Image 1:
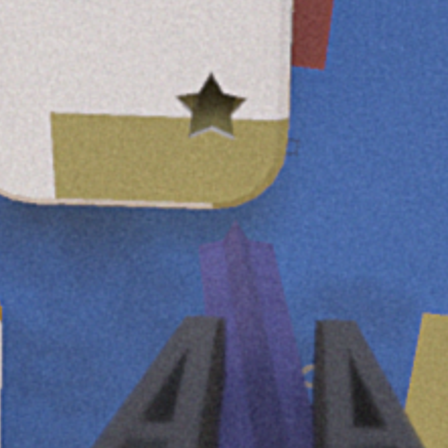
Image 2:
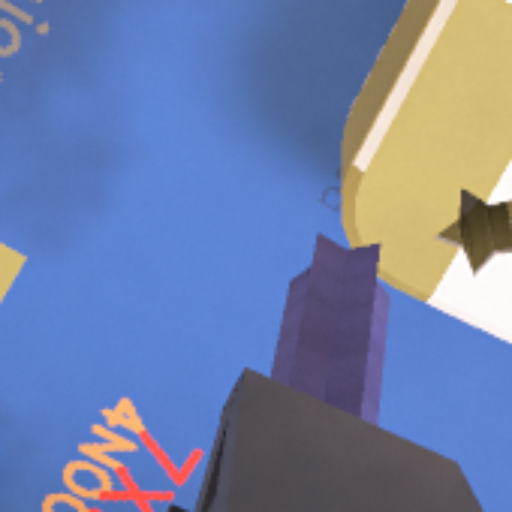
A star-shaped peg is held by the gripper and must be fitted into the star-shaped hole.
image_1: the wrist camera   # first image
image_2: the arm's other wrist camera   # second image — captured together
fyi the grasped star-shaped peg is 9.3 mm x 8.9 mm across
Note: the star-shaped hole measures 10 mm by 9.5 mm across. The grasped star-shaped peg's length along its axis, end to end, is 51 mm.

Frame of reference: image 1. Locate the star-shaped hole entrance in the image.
(211,109)
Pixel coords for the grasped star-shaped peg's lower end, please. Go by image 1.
(235,253)
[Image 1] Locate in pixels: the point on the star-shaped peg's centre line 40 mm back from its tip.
(265,431)
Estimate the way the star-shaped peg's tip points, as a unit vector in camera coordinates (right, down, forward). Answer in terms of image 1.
[-0.15, -0.44, 0.89]
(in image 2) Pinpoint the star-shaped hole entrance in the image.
(483,230)
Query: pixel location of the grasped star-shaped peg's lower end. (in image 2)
(343,272)
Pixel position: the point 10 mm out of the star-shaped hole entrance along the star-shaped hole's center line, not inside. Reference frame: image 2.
(491,269)
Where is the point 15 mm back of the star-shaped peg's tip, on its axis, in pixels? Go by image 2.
(329,361)
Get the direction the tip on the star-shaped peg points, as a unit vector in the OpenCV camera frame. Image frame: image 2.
[0.05, -0.53, 0.85]
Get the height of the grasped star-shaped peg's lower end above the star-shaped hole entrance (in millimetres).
16 mm
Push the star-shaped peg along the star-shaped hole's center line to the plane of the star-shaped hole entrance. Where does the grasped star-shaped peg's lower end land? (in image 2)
(344,207)
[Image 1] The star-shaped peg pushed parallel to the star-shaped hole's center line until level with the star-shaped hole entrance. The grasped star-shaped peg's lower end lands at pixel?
(242,204)
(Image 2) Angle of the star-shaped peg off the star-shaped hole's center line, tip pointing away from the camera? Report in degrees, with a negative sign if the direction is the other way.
-6
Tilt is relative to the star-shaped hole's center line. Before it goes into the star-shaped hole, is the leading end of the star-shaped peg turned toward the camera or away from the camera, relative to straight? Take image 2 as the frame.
toward
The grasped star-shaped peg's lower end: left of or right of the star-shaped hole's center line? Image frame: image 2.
left
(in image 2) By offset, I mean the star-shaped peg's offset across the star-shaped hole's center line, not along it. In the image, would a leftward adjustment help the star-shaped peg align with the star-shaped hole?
No
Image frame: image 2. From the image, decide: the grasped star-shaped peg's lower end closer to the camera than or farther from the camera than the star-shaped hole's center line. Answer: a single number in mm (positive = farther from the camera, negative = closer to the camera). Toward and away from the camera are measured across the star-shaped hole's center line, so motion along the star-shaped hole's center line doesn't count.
-4
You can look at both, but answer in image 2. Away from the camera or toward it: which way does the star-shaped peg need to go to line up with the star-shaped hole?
away
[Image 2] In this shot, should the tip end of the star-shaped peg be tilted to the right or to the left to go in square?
It should be tilted to the left.
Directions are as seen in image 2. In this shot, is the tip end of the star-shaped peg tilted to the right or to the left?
It's tilted to the right.
